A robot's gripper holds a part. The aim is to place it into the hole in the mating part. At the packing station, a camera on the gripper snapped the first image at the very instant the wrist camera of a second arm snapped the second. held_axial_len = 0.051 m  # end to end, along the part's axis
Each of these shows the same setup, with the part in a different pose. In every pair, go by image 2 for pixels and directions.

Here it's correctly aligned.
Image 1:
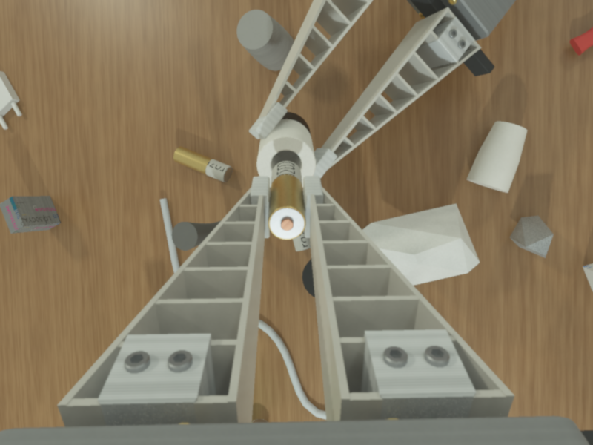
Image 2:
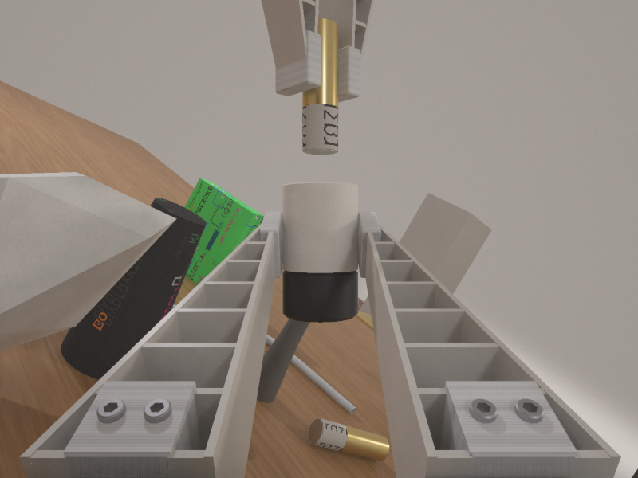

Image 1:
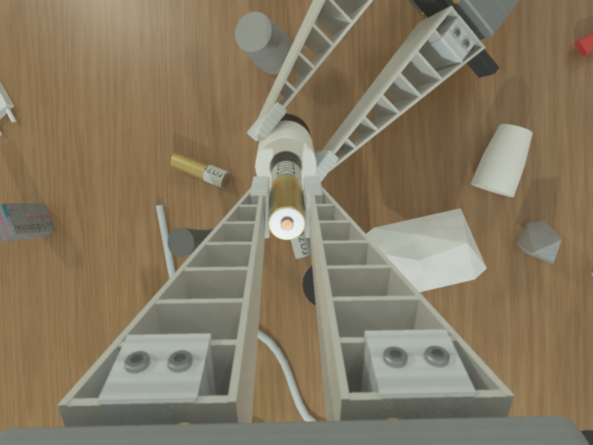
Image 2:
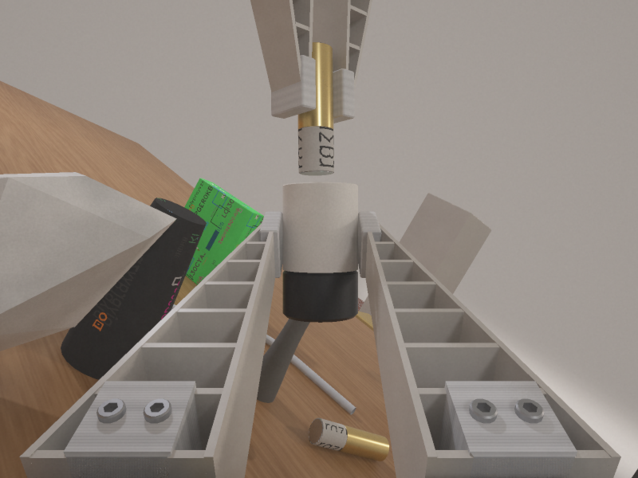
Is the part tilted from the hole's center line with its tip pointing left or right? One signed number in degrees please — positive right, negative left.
1
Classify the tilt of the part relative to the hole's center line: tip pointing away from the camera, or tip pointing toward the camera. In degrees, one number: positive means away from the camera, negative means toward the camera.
-1
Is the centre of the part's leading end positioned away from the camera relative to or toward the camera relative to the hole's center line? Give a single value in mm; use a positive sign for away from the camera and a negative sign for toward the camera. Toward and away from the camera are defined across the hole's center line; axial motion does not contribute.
1.5
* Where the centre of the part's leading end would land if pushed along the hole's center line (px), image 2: (316, 185)

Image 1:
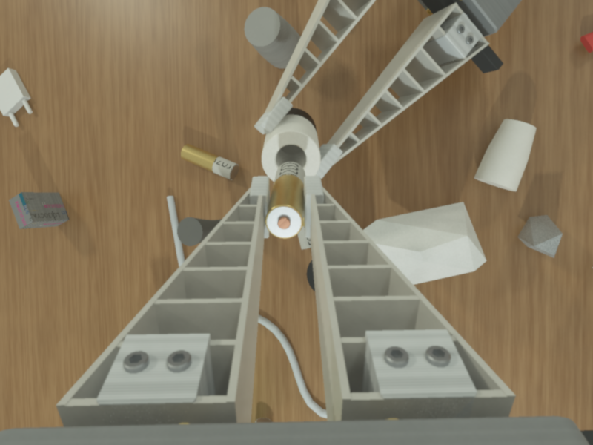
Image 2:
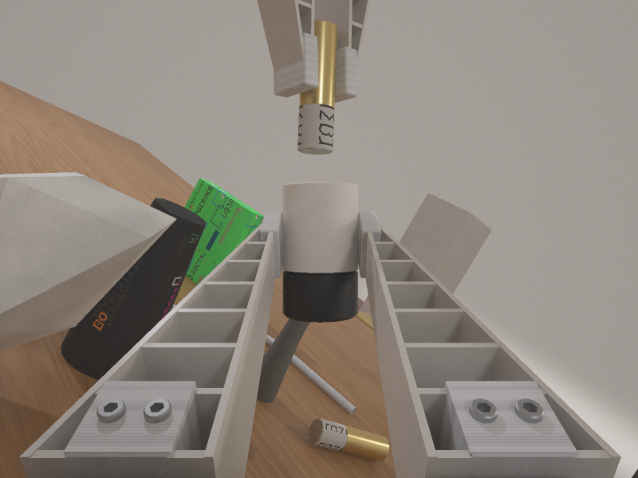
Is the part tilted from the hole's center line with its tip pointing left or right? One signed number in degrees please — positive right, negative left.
-2
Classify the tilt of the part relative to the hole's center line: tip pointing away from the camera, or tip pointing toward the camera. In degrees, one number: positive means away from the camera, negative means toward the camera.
-1
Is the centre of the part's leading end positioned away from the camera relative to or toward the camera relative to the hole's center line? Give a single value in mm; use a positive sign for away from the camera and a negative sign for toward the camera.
2.4
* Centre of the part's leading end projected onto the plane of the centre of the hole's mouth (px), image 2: (315, 185)

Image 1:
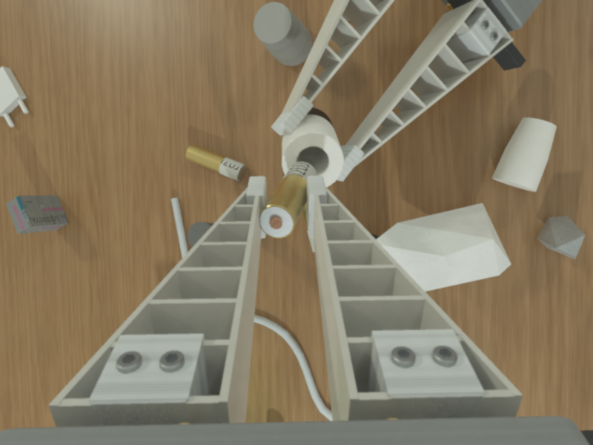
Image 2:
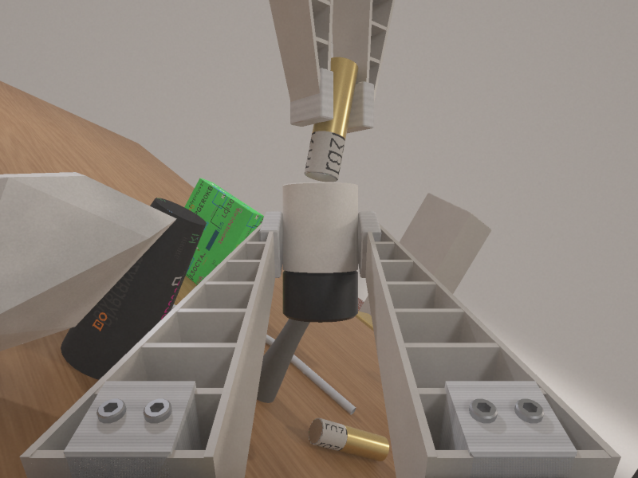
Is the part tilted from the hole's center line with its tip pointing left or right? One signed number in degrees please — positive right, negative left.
-10
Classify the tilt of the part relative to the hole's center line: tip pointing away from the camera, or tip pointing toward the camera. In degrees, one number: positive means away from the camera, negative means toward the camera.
-9
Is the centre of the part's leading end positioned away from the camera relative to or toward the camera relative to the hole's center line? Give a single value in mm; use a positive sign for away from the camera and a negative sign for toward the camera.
7.3
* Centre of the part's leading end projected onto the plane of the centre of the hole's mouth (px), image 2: (321, 186)
